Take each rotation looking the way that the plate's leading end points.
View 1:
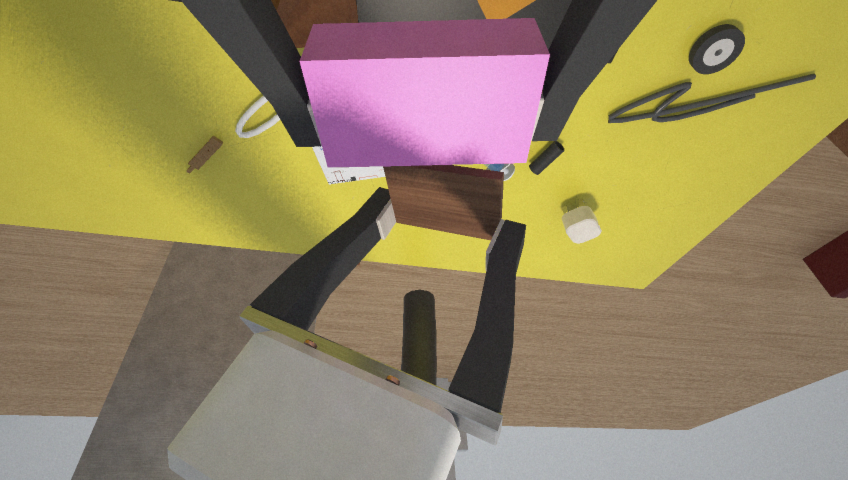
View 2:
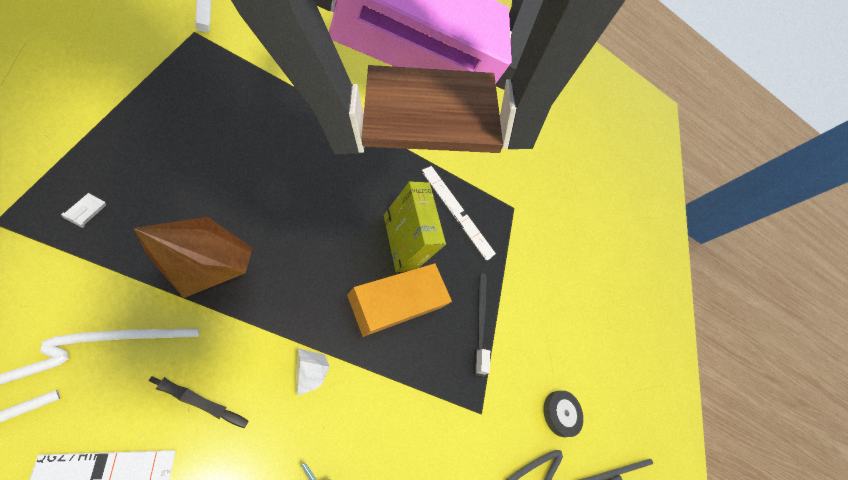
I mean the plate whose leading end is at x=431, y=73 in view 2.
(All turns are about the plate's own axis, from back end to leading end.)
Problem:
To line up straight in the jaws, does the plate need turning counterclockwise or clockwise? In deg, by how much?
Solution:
6.4° counterclockwise
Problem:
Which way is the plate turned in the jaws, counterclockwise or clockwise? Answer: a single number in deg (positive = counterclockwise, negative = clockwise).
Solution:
-6.4
